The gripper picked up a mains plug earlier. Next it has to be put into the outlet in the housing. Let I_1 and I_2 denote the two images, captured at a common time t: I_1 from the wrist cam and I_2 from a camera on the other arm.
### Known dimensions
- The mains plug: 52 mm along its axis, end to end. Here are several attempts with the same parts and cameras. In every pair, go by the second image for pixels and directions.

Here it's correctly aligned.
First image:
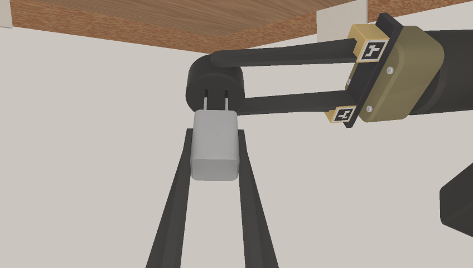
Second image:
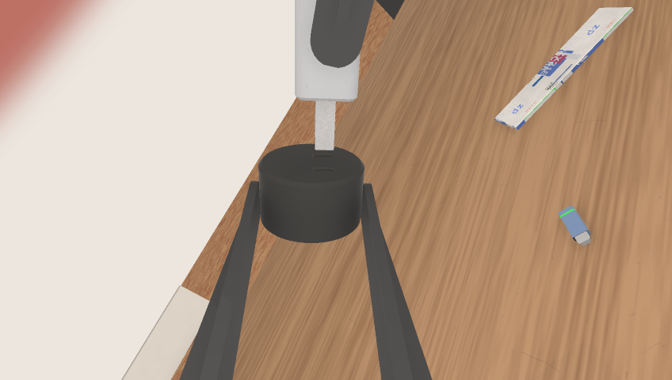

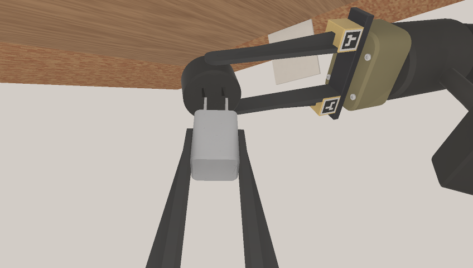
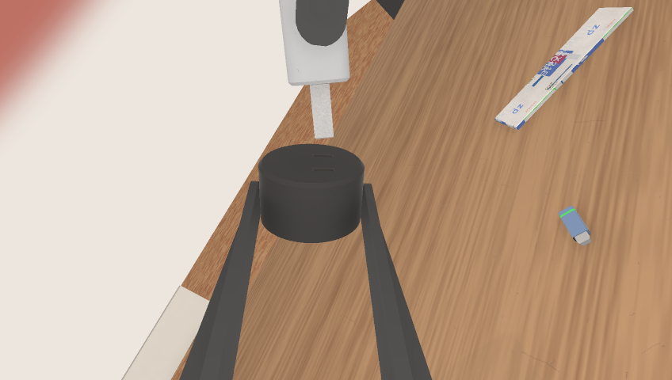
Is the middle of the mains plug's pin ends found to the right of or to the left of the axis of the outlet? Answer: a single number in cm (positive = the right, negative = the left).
0.00
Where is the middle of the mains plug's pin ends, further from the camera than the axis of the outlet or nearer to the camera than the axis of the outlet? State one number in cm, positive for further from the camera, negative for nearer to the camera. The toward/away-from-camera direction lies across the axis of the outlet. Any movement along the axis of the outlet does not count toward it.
0.00
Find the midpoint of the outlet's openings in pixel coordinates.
(323, 162)
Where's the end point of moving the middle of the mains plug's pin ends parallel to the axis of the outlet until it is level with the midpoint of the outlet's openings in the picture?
(323, 162)
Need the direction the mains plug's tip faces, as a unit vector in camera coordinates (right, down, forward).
[0.08, 0.95, 0.31]
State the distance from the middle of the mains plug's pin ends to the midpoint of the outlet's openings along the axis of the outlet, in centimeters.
1.03 cm

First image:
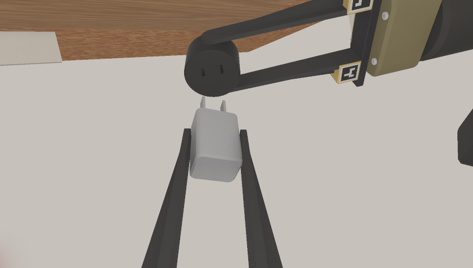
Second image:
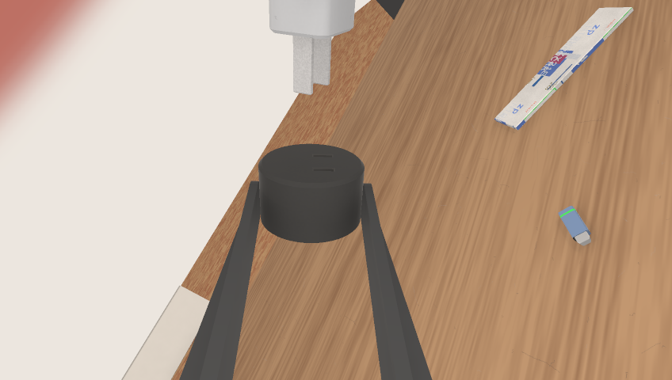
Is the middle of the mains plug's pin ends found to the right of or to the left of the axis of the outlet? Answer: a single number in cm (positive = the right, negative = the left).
-0.45
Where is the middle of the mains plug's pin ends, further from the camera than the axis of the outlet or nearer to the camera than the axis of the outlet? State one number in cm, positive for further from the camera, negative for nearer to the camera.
-0.03
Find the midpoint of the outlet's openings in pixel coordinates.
(323, 162)
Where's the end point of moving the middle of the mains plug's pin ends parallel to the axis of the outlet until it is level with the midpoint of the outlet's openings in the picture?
(310, 162)
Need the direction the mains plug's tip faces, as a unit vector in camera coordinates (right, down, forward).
[-0.05, 0.87, 0.50]
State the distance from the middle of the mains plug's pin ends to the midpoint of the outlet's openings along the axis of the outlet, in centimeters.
2.63 cm

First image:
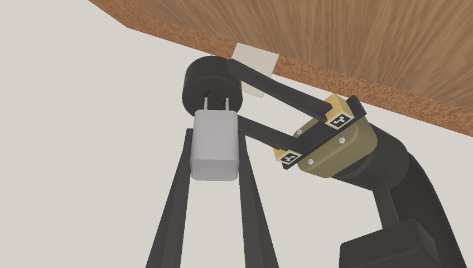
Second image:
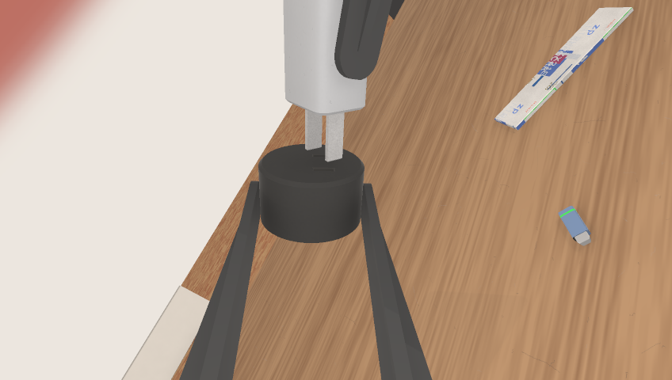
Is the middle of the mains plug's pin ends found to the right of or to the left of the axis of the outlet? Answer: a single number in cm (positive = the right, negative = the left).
-0.01
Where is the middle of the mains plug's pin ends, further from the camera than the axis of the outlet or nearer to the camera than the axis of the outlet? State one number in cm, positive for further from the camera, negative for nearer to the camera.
0.00
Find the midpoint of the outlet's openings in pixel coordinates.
(323, 162)
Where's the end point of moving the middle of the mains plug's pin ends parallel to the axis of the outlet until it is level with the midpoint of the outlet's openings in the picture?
(323, 162)
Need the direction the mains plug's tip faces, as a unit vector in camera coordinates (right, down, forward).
[-0.03, 0.89, 0.45]
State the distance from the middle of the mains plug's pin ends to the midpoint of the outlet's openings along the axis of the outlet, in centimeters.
0.30 cm

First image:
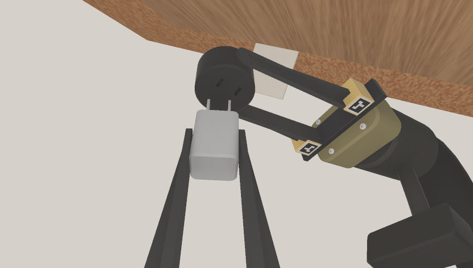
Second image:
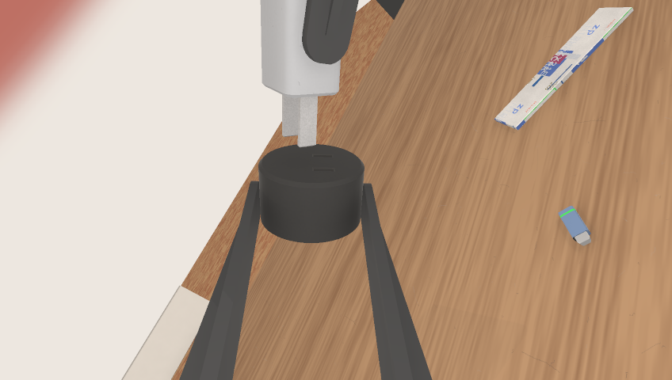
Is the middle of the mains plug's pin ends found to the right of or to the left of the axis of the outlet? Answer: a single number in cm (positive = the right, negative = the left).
-0.89
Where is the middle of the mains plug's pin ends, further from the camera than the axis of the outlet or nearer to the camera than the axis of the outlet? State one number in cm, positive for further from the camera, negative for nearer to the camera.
0.18
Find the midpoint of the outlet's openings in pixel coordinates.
(323, 162)
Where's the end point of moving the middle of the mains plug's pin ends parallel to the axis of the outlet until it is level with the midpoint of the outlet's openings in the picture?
(298, 159)
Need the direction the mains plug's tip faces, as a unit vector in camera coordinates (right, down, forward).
[-0.06, 0.91, 0.41]
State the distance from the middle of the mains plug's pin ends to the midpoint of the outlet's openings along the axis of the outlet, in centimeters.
0.72 cm
